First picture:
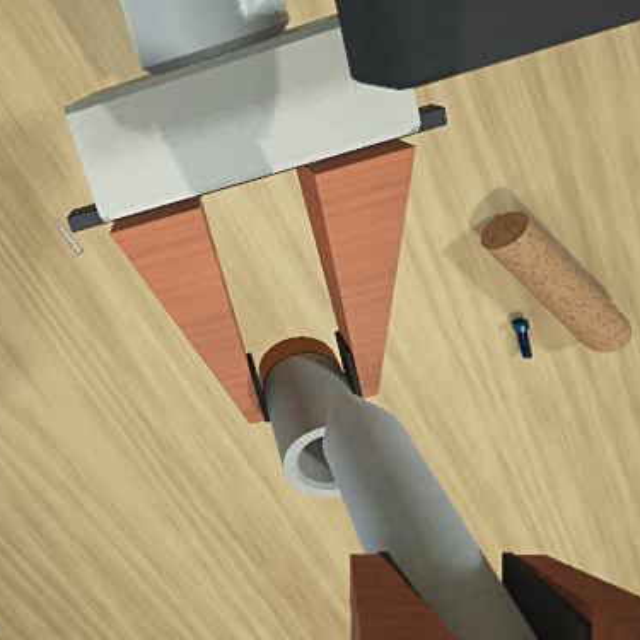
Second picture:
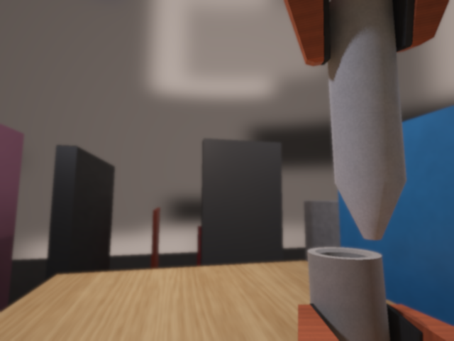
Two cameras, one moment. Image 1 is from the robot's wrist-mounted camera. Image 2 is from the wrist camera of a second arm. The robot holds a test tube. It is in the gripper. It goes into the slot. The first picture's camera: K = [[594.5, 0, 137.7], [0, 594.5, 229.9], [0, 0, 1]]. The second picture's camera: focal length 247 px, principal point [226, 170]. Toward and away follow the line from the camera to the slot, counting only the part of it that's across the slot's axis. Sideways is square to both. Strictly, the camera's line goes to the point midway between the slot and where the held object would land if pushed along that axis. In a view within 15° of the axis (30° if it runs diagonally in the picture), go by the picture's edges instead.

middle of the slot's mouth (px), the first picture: [331, 462]
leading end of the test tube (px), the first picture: [341, 397]
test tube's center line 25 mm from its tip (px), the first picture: [373, 460]
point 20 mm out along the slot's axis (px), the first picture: [351, 516]
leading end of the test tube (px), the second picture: [372, 238]
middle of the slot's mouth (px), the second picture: [342, 252]
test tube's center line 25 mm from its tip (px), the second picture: [367, 161]
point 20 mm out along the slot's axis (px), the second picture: [339, 208]
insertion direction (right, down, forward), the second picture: [0.01, 0.99, -0.15]
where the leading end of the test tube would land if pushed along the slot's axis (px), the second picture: [375, 272]
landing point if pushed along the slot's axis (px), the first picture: [330, 372]

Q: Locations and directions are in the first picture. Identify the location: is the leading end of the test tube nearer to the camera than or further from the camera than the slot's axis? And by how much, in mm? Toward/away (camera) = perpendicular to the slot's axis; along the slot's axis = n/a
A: nearer, 34.8 mm

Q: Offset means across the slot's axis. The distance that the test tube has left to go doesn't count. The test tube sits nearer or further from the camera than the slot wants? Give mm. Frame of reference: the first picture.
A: Nearer, 34.8 mm.

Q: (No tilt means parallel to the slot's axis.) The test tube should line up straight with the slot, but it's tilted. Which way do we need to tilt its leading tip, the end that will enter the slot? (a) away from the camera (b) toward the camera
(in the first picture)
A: b

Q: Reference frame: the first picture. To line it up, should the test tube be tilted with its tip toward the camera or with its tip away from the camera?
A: Tilt it 5° with its tip toward the camera.

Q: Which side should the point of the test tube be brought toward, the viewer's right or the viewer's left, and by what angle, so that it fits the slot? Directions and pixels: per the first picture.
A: The viewer's right, 2°

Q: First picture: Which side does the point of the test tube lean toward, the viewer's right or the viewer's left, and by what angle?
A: The viewer's left, 2°
